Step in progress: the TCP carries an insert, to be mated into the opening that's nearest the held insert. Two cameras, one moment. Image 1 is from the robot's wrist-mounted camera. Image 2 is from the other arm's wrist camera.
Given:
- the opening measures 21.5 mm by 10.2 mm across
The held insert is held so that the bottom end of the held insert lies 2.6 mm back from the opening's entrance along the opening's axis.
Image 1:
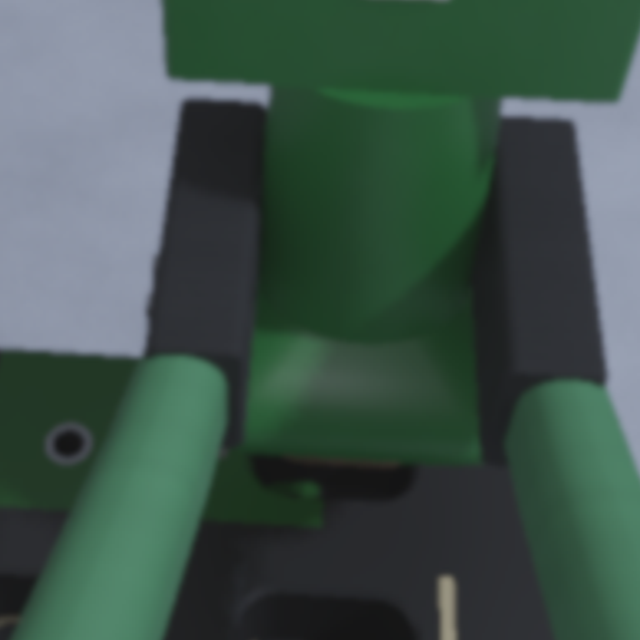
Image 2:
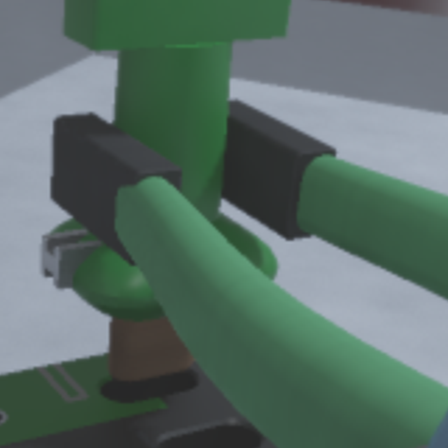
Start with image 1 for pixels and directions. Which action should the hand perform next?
Shift the insert 1 mm left and 2 mm to the near side. Then push it straight in.

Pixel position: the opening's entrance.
[332, 460]

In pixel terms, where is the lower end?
[342, 439]

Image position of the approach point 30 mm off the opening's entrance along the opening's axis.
[348, 326]

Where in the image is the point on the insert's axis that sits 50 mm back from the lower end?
[374, 181]

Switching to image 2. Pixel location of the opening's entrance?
[149, 382]

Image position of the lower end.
[150, 367]

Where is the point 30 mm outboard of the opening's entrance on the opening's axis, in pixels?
[160, 249]

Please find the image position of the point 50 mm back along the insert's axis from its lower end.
[169, 134]

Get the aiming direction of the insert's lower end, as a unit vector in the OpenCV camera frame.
[-0.05, 0.88, 0.47]

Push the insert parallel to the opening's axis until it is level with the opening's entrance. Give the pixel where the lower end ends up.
[149, 377]

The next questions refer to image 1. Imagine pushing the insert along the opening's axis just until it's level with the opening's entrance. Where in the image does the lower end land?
[341, 449]
